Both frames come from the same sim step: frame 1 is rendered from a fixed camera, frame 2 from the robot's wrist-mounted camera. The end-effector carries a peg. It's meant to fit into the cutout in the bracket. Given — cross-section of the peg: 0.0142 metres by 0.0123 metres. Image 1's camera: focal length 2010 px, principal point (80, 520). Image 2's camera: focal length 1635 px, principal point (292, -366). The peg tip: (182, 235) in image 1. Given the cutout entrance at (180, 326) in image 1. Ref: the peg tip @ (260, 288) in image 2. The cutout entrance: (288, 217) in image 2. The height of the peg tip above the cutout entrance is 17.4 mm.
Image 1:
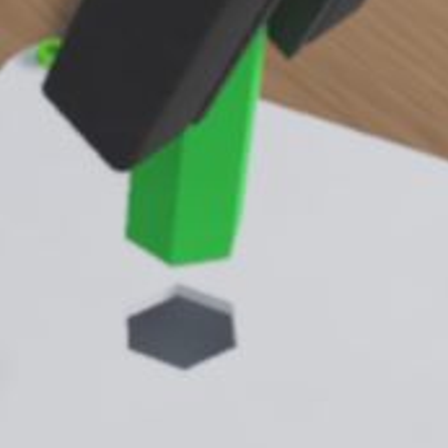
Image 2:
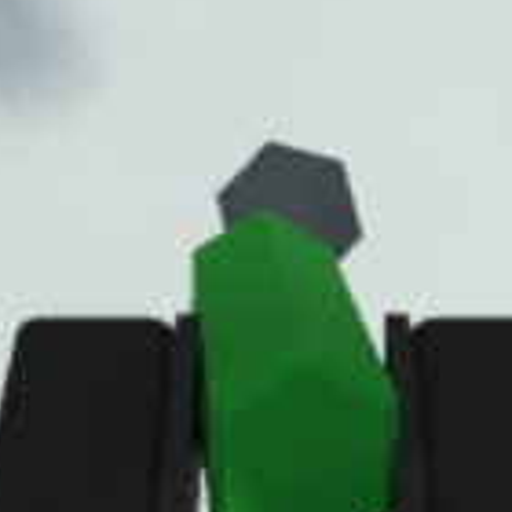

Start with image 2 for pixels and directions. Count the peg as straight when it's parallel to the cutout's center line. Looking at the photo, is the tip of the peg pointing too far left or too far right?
It's pointing too far left.
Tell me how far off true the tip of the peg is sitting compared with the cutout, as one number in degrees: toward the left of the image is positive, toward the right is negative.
5.0°
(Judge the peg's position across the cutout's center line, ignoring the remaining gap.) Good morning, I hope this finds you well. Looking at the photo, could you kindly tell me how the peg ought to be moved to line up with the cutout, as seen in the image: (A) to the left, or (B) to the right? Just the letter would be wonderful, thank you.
B
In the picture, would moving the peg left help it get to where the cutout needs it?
No
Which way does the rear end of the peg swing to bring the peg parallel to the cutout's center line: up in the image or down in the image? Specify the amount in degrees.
0.4 degrees down
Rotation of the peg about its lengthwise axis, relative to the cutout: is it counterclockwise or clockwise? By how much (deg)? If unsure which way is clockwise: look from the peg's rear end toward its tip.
15.1 degrees clockwise
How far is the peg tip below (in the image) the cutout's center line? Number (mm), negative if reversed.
+1.9
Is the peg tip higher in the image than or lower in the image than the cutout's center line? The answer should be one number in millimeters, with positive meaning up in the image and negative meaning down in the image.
-1.9
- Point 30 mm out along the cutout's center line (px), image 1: (188, 131)
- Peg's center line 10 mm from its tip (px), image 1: (190, 164)
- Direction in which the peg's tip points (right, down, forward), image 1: [-0.05, 0.69, 0.72]
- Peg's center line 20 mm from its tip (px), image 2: (279, 362)
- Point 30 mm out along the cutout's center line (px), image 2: (289, 309)
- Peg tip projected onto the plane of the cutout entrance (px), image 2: (263, 237)
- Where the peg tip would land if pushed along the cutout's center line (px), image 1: (178, 344)
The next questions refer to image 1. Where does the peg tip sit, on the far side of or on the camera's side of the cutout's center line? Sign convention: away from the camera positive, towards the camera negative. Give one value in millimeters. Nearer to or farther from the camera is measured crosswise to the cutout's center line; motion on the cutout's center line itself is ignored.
-3.1
